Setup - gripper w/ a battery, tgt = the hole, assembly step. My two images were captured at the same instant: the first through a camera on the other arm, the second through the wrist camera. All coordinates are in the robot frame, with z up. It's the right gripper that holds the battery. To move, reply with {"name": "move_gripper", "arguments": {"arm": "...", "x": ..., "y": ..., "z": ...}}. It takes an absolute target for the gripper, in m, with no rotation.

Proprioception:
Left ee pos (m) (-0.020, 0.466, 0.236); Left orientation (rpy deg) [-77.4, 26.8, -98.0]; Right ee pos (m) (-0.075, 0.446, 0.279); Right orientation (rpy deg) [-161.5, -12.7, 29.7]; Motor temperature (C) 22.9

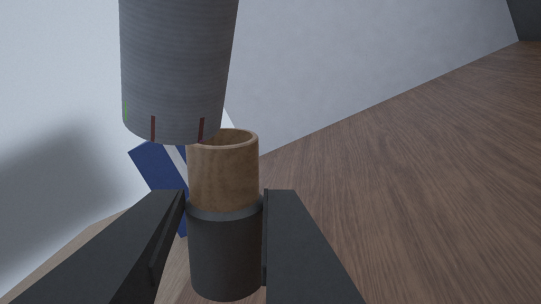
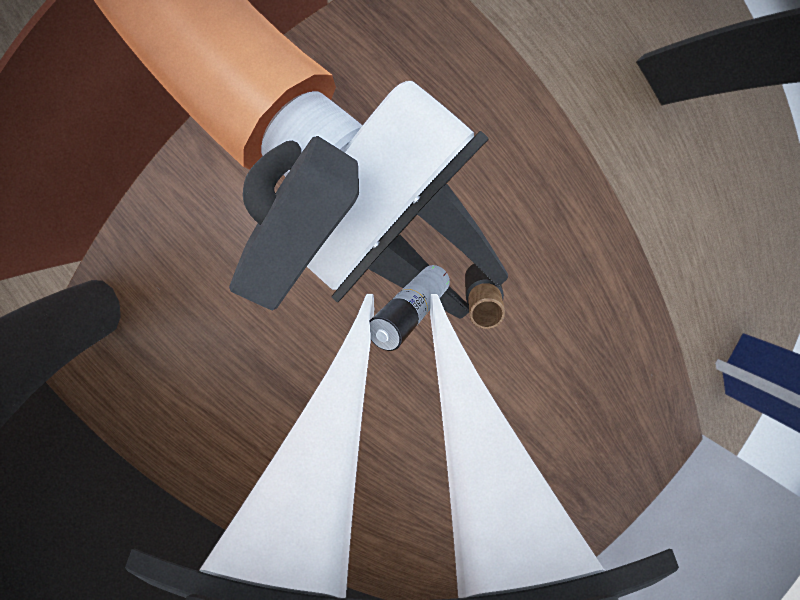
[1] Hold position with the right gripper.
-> {"name": "move_gripper", "arguments": {"arm": "right", "x": -0.075, "y": 0.446, "z": 0.279}}
